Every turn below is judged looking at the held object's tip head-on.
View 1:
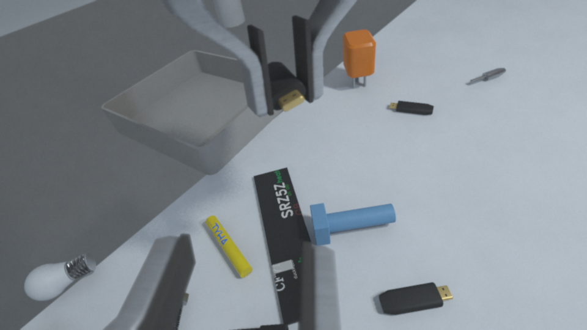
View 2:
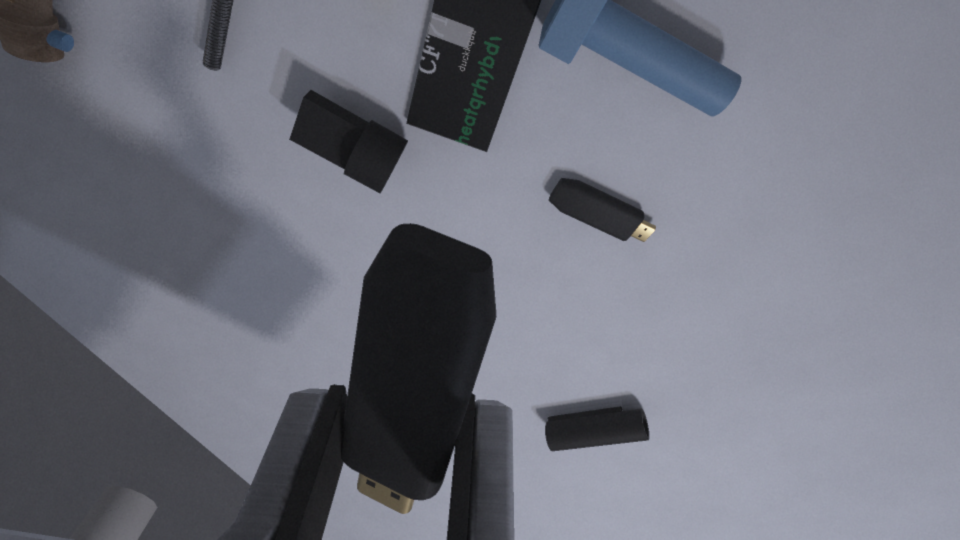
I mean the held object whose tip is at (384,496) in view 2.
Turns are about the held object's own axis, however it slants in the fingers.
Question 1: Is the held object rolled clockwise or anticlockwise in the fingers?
Anticlockwise
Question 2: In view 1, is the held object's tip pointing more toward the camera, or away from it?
Toward
